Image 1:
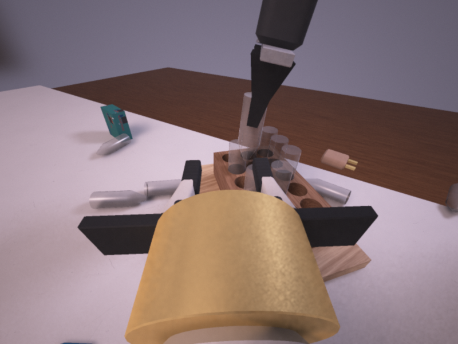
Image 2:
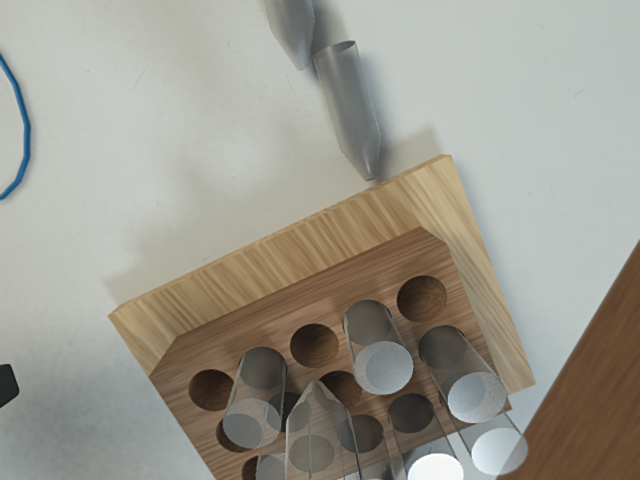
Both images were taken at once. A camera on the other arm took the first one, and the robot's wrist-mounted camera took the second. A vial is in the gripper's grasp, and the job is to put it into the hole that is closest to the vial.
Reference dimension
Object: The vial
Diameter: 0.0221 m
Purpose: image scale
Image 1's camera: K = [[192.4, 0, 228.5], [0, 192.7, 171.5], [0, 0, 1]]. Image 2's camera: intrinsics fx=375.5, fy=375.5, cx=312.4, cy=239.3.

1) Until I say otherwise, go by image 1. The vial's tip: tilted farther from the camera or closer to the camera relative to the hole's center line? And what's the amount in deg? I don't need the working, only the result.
Closer, 2 deg
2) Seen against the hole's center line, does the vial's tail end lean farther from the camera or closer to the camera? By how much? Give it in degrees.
Farther, 2 deg
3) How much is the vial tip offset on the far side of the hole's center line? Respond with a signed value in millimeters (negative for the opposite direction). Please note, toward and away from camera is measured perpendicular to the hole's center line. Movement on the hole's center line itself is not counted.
0
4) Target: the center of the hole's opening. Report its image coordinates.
(244, 182)
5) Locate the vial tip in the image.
(245, 159)
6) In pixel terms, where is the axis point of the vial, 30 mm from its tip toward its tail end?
(250, 134)
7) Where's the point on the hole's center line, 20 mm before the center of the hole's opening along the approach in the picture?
(245, 168)
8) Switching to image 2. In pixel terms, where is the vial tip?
(315, 386)
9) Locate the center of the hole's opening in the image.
(314, 346)
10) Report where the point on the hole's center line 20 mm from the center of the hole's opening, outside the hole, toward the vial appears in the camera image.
(315, 370)
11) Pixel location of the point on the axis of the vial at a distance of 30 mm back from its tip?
(321, 450)
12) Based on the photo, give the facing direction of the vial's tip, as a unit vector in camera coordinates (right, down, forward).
[-0.05, -0.29, 0.96]
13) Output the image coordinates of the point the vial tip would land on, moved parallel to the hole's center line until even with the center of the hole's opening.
(314, 344)
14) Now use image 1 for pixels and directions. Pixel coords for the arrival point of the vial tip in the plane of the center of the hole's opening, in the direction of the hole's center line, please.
(243, 182)
